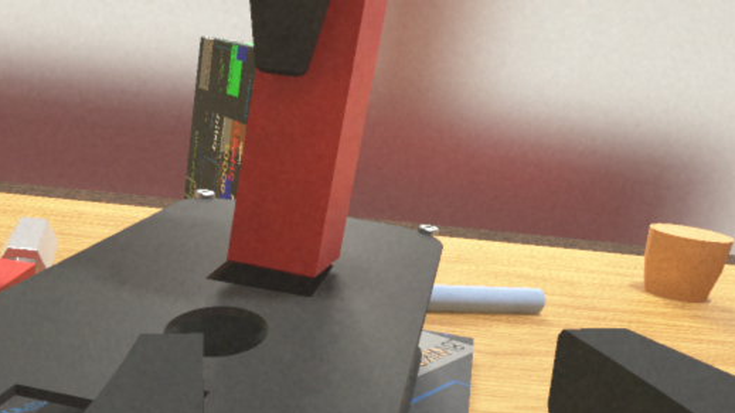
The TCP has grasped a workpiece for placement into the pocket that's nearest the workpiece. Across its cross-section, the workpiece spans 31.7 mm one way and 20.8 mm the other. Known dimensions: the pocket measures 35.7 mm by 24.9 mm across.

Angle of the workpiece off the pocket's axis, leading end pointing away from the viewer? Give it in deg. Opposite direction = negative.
-3
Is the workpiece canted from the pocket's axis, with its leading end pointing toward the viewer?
Yes
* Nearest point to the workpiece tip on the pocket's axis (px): [274, 258]
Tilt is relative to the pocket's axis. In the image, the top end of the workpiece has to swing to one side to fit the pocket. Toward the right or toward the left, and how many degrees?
Toward the left, 2°
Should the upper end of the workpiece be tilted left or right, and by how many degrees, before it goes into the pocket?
Left, 2 degrees
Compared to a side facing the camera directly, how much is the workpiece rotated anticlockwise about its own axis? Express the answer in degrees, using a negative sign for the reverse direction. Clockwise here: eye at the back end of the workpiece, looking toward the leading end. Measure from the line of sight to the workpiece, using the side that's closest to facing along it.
-11
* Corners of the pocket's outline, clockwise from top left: [204, 278], [240, 249], [334, 265], [311, 297]
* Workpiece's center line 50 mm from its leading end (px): [322, 44]
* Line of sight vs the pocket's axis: 76 deg
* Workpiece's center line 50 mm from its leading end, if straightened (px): [315, 43]
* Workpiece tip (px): [285, 260]
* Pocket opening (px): [273, 271]
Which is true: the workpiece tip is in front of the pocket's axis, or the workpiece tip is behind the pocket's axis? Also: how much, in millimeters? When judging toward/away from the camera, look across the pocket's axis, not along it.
In front, 0.6 mm
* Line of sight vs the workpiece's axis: 80 deg
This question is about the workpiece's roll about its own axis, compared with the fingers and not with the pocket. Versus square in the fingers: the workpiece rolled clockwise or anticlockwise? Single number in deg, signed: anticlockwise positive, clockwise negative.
6
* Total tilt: 3 deg
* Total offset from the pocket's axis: 2.7 mm
